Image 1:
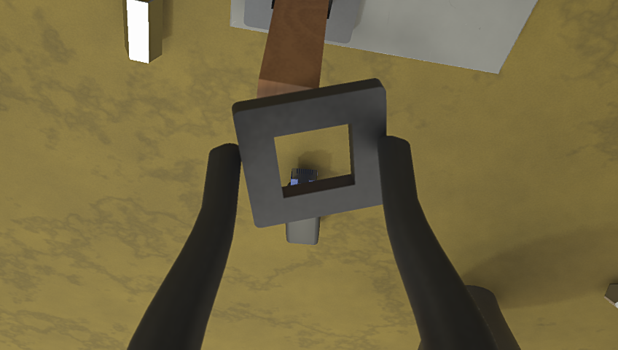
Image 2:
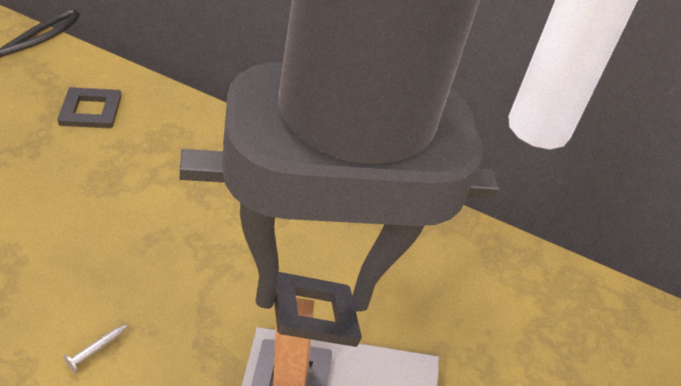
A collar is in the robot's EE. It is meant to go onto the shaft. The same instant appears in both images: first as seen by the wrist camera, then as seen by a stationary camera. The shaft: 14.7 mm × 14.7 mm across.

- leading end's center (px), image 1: (312, 151)
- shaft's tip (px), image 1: (285, 105)
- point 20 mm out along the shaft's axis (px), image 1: (275, 166)
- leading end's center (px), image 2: (313, 312)
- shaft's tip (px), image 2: (295, 311)
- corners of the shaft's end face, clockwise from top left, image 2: (282, 295), (314, 300), (309, 327), (275, 321)
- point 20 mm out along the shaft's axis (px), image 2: (297, 282)
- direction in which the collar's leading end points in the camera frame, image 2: [-0.33, 0.81, 0.47]
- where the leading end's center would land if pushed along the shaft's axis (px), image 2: (312, 324)
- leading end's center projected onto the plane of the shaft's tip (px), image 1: (315, 126)

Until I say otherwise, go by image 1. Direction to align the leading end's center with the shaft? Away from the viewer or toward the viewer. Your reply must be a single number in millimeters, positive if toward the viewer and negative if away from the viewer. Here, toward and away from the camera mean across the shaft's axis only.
+6

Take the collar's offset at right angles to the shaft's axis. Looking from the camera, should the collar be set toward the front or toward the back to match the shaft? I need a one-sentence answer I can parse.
It should be set toward the front.

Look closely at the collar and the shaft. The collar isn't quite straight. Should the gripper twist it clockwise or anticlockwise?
clockwise

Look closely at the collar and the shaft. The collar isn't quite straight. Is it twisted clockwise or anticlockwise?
anticlockwise

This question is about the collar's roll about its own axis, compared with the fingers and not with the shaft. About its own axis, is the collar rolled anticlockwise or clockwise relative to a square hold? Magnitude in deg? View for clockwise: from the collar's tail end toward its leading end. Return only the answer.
1° anticlockwise

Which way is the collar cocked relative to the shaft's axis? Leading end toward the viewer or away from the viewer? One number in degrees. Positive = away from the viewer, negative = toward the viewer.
+16

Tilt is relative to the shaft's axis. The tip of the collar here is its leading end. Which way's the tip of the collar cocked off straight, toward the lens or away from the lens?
Away

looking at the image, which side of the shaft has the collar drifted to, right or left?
right

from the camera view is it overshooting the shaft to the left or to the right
to the right

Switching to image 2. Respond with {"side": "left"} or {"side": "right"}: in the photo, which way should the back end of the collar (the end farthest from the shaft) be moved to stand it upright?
{"side": "left"}
